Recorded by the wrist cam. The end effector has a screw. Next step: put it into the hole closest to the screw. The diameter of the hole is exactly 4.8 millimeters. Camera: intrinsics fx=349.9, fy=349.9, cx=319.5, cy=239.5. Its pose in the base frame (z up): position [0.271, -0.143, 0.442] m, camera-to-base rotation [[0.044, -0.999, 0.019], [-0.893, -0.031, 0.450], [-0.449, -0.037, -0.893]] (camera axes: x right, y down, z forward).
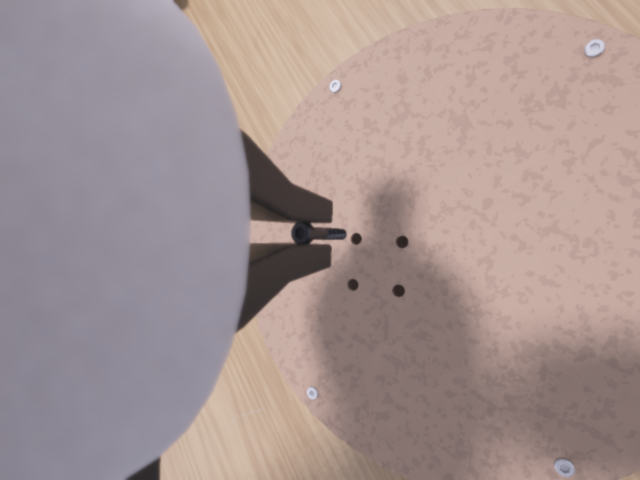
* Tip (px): (341, 234)
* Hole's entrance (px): (356, 238)
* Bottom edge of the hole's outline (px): (355, 244)
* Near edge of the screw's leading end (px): (347, 234)
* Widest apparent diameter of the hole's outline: 12 px
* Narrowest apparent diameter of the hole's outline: 11 px
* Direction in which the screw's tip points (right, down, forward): [0.46, 0.00, 0.89]
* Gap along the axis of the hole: 20.1 mm
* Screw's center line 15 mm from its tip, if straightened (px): (322, 231)
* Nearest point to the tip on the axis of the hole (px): (335, 236)
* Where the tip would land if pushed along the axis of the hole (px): (362, 236)
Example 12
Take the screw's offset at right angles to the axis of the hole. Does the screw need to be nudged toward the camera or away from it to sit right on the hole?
Away from it
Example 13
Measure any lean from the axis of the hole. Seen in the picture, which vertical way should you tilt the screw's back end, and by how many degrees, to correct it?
Up, 2°
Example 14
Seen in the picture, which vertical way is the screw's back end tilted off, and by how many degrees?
Down, 2°
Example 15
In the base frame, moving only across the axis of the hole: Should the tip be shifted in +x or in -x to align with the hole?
-x
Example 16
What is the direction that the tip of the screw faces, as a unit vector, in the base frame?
[0.04, -0.01, -1.00]
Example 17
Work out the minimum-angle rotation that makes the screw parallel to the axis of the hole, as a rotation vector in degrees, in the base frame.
[1, 2, 0]
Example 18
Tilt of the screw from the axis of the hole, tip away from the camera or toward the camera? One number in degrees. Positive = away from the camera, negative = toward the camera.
-1
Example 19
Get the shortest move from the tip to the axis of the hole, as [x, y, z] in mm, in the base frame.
[-0.8, 2.5, 0.0]
